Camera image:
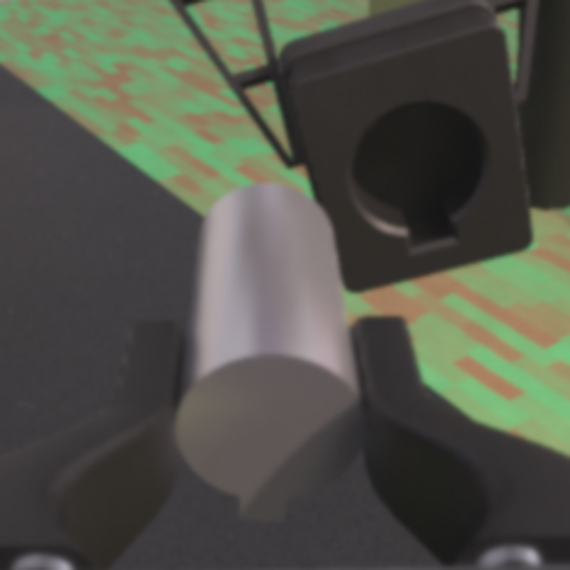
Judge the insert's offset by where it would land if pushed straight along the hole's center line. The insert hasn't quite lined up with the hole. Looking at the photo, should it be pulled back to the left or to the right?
It should be pulled back to the right.
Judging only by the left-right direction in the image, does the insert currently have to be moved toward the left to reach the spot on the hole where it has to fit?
No
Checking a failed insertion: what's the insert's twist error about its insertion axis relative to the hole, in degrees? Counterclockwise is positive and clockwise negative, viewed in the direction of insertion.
-20°
